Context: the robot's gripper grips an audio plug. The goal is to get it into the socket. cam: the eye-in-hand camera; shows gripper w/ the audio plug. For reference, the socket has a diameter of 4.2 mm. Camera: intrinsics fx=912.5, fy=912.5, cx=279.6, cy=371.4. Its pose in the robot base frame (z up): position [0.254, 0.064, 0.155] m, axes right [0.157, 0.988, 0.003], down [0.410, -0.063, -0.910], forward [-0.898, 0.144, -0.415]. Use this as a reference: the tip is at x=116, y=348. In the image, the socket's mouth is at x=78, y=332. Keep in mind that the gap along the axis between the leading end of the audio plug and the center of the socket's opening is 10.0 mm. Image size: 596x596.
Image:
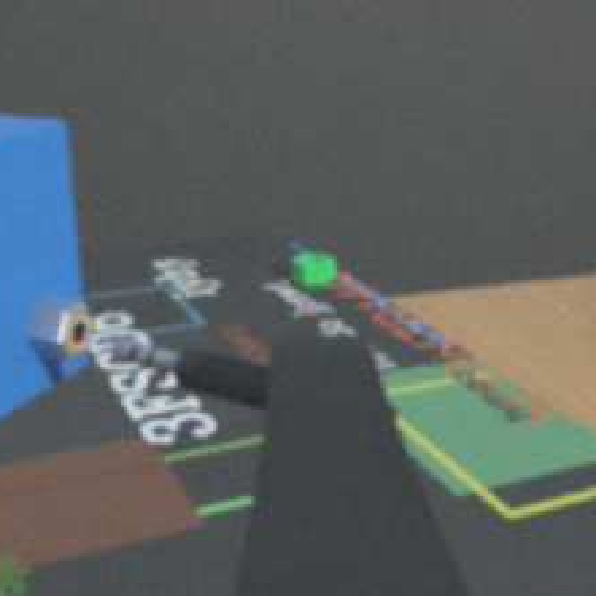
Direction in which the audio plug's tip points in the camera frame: [-0.86, -0.22, 0.47]
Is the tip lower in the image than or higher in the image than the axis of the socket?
Lower
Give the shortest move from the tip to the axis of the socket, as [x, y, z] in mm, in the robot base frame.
[-2.8, 1.9, -0.3]
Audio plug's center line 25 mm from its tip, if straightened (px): x=255, y=376
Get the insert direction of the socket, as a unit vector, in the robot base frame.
[-0.56, -0.83, 0.00]
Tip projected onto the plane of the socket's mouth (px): x=66, y=338
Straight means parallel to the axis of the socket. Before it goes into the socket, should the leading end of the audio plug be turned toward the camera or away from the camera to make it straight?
toward
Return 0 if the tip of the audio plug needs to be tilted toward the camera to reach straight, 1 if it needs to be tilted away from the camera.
0
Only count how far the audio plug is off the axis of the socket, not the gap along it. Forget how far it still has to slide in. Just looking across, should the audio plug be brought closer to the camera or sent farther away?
farther away
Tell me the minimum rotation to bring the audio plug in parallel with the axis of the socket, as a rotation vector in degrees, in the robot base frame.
[0, 0, 6]
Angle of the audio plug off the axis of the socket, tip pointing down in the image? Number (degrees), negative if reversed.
-3
